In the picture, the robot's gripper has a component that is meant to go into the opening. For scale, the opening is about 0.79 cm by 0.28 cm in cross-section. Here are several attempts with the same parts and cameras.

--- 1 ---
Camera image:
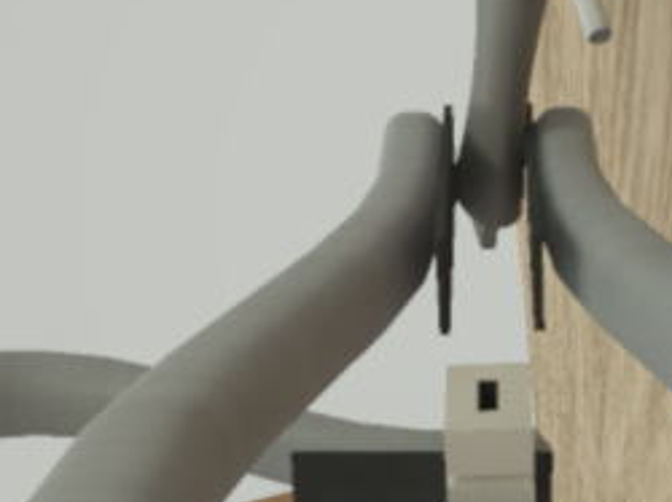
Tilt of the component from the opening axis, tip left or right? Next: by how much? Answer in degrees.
7° left

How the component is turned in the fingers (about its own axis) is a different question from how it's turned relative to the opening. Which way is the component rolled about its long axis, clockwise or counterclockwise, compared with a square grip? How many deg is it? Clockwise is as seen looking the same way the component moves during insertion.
11° counterclockwise

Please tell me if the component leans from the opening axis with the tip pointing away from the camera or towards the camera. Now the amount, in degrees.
9° away

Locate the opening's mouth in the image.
(488, 395)

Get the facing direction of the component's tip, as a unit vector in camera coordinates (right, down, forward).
[-0.12, 0.82, 0.55]

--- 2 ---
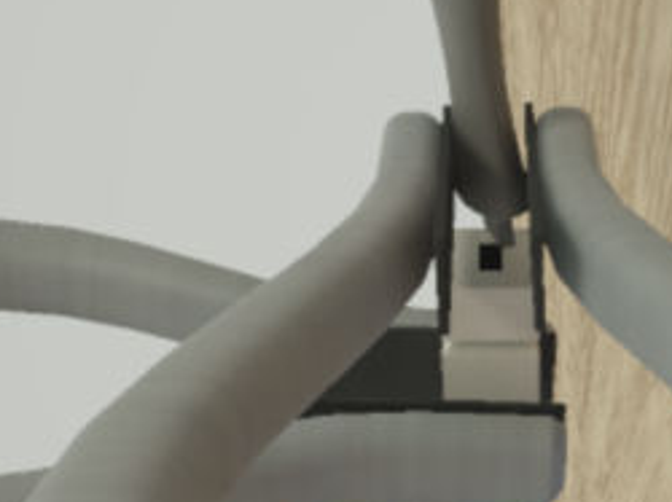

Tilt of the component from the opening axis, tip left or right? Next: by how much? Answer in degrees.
7° right

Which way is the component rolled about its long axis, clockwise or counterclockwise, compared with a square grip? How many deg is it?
19° counterclockwise

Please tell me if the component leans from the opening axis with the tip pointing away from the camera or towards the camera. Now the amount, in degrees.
4° away

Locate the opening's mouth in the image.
(490, 256)

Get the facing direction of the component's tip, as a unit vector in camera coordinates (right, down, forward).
[0.12, 0.87, 0.48]
